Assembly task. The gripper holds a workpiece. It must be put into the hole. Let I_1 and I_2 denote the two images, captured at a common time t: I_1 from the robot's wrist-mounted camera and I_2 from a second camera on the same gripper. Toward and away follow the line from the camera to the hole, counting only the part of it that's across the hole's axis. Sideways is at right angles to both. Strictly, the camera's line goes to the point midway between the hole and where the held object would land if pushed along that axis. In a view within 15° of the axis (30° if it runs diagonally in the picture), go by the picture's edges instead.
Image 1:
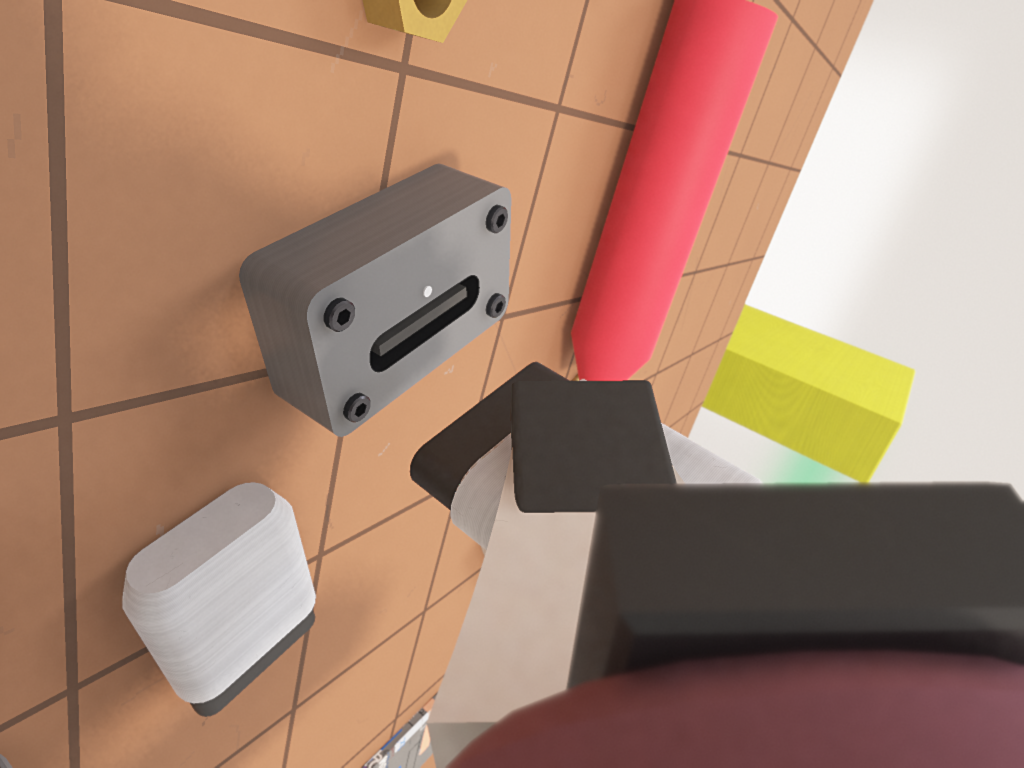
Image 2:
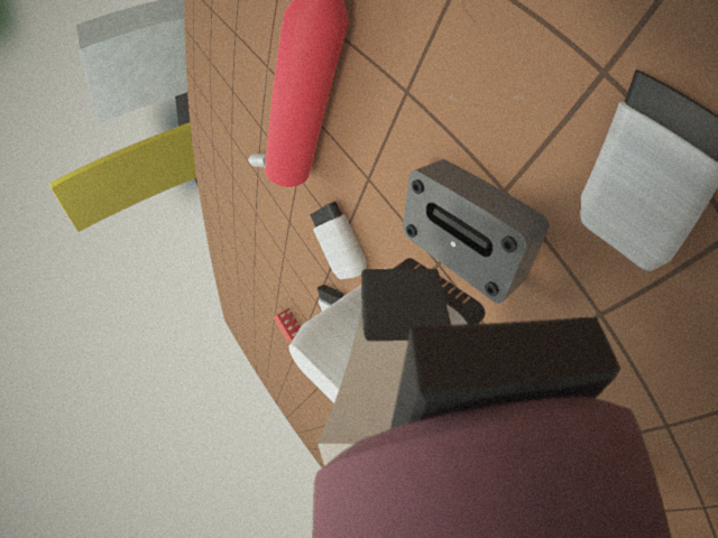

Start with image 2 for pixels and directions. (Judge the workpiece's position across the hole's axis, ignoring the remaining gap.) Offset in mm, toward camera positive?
6.5 mm
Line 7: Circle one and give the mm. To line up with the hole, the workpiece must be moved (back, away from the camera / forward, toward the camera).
Back, away from the camera, 6.5 mm
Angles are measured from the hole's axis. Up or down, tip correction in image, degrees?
Down 4°
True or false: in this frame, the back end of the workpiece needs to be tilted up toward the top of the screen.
True
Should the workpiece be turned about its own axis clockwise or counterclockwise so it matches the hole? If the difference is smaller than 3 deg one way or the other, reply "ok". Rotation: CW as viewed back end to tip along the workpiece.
ok
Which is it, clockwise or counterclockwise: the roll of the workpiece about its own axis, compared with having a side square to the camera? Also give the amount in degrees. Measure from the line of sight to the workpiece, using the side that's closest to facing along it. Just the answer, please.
Counterclockwise, 25 deg
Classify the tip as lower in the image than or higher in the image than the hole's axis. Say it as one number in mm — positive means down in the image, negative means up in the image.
13.3
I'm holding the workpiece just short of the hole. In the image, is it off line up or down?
down
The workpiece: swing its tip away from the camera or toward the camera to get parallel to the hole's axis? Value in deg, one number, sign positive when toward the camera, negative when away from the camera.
2
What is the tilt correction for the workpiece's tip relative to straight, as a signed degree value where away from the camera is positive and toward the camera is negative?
-2°
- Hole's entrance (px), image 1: (428, 321)
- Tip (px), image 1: (479, 418)
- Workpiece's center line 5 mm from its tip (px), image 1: (502, 433)
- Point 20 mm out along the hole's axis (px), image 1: (512, 364)
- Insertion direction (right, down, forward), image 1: [-0.79, -0.42, 0.44]
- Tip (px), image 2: (443, 288)
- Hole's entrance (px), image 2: (457, 228)
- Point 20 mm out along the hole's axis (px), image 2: (418, 251)
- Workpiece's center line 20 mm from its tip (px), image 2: (397, 326)
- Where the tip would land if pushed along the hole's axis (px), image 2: (490, 253)
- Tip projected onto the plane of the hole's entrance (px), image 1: (371, 355)
